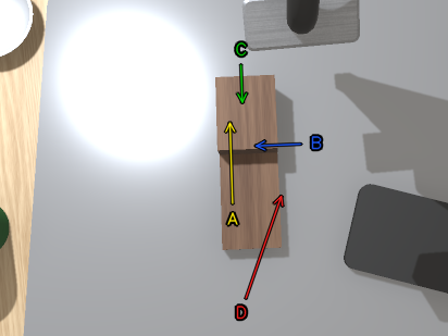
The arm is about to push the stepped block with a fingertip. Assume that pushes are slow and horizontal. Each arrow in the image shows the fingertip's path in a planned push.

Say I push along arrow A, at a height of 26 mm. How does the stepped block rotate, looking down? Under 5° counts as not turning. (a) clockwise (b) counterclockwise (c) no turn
a
